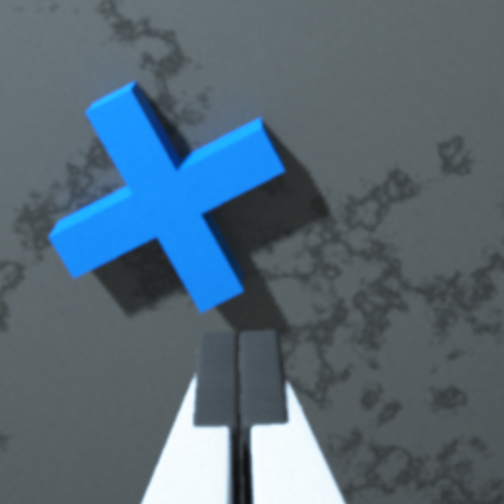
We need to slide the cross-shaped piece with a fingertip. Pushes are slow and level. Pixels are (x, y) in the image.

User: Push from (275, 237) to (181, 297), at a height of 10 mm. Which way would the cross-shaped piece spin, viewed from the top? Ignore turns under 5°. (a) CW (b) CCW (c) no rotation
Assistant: a
